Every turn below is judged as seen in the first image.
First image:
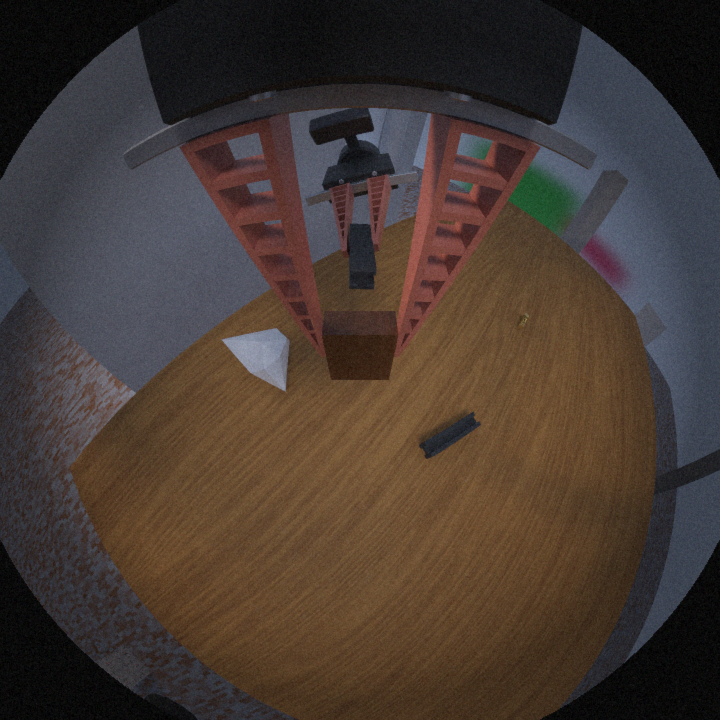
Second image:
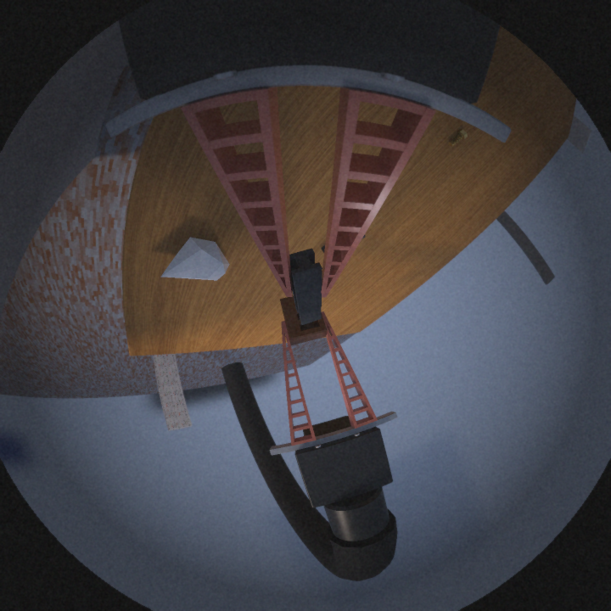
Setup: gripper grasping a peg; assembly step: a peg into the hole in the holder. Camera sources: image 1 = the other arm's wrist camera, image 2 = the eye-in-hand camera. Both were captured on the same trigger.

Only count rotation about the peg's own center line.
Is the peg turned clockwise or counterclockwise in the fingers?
Clockwise
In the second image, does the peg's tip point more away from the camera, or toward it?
Away
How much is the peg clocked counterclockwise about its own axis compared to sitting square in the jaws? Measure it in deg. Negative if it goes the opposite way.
-19.4
